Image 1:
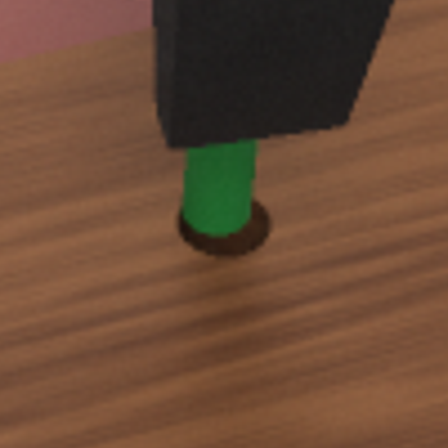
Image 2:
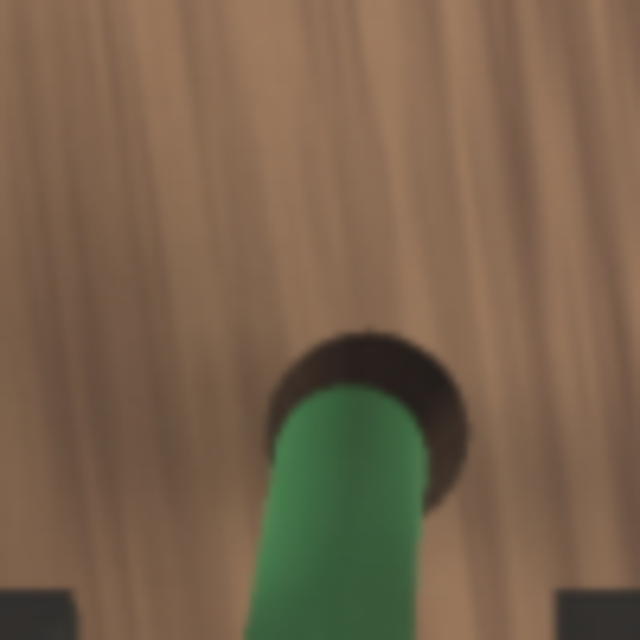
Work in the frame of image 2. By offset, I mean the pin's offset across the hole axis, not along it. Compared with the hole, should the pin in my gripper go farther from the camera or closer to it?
It should go closer to the camera.
